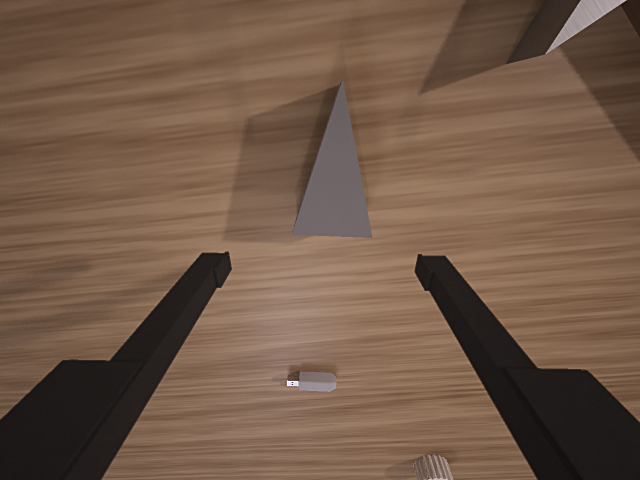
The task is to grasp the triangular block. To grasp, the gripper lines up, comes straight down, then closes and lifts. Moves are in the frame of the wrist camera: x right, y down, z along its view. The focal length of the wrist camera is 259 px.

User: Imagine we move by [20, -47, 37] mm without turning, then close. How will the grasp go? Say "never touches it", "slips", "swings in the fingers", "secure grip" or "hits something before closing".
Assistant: secure grip

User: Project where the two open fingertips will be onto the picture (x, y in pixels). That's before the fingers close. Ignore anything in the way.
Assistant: [284, 177] and [426, 178]

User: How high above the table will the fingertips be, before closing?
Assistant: 24 mm
